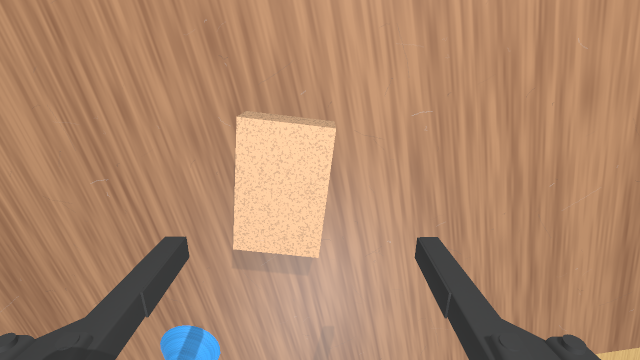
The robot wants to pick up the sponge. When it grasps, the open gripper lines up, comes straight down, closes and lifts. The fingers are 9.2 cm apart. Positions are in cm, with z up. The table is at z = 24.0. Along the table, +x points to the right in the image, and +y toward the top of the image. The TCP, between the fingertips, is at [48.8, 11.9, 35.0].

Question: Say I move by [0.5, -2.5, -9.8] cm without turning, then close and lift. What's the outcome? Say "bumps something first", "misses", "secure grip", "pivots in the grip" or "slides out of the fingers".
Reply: bumps something first
